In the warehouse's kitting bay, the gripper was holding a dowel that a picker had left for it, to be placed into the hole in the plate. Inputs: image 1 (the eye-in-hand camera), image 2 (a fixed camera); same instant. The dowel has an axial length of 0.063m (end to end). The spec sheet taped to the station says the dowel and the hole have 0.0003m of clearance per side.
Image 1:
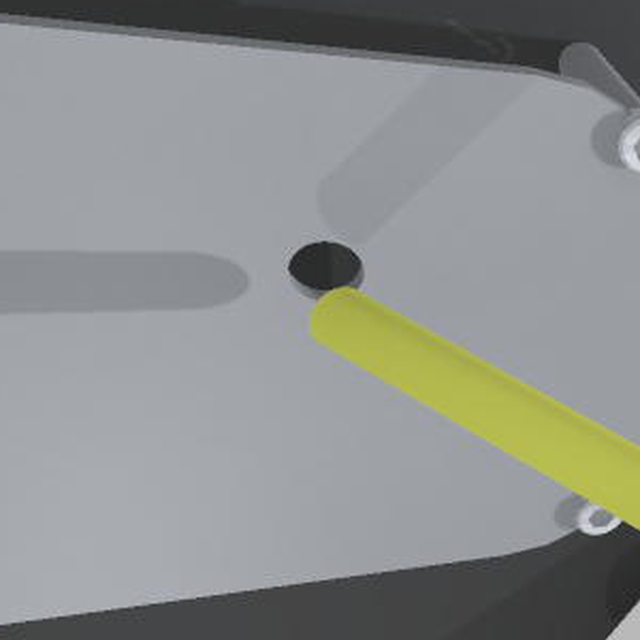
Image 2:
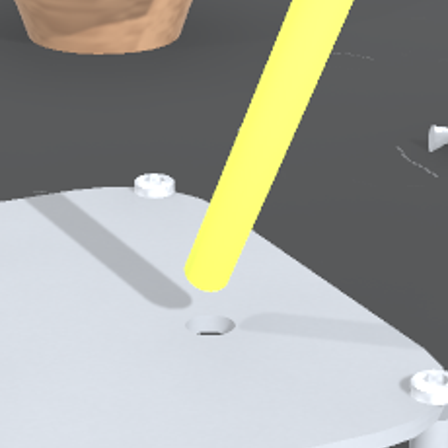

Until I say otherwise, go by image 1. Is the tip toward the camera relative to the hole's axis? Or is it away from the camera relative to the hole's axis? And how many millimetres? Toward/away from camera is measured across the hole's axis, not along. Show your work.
Image 1: tip at (337, 316), hole at (326, 272)
Image 2: tip at (206, 273), hole at (210, 325)
Let g be the gap along the axis, d the offset away from image 1's camera, and s the offset to the right in image 1
s ≈ 0.1 mm
In image 1 it looks 3.9 mm out along the axis: 0.46 g + 0.89 d = 3.9
In image 2 it looks 6.3 mm out along the axis: 0.92 g - 0.23 d - 0.33 s = 6.3
Solving: g = 7.1 mm, d = 0.7 mm
Answer: 0.7 mm away
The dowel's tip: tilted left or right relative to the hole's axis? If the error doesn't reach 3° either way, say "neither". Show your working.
Tip at (337, 316)
30 mm back along its center line: (599, 465)
If it were straight, that would be at (387, 532)
The difference has a component of 227.7 px right
At about 14.38 px/mm, that's 227.7 / 14.38 = 15.8 mm
Its back end leans asin(15.8 / 30) = 32° that way, so its tip points left
Answer: left
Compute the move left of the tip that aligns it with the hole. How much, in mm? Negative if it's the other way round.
+0.1
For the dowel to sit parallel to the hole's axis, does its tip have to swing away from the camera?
yes
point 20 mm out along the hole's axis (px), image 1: (353, 389)
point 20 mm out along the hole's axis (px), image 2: (213, 168)
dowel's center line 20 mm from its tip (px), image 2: (253, 163)
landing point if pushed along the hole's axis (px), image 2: (205, 326)
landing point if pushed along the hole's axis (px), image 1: (329, 279)
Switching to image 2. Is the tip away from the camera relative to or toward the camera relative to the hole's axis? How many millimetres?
0.5 mm toward
